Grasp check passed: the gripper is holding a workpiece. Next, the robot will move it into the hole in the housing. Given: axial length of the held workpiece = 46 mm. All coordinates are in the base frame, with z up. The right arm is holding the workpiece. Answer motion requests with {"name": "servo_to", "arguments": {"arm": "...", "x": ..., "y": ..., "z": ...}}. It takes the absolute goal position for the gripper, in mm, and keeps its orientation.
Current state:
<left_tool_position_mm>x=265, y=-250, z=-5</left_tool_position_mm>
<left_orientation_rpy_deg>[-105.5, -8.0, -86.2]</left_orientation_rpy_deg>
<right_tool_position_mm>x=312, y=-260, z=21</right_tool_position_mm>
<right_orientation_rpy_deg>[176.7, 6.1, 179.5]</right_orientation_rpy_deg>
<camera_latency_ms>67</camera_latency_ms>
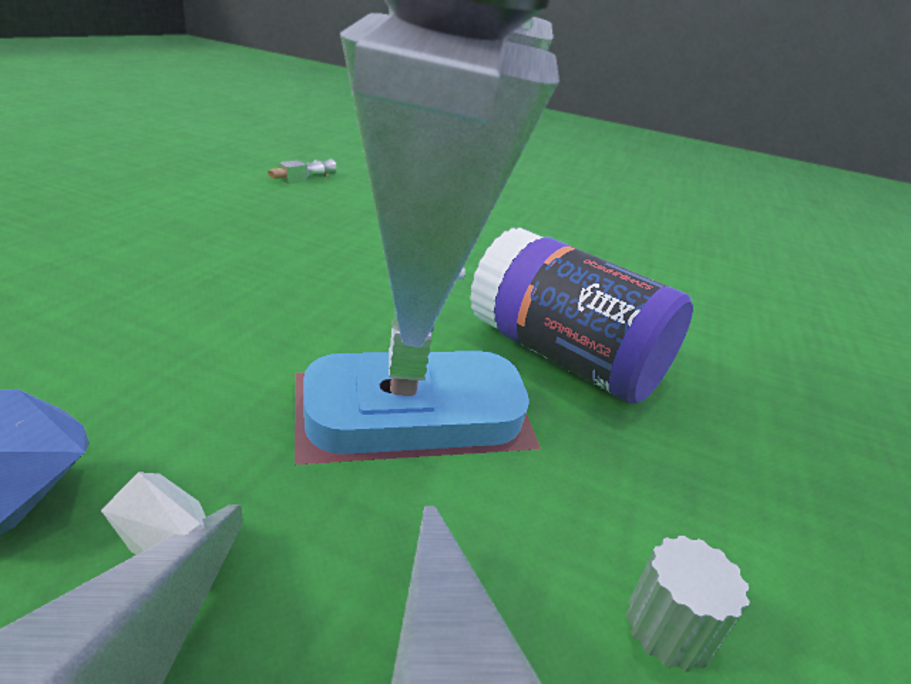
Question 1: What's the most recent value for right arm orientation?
[176.7, 6.1, 179.5]

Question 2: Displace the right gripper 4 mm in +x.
{"name": "servo_to", "arguments": {"arm": "right", "x": 316, "y": -260, "z": 21}}
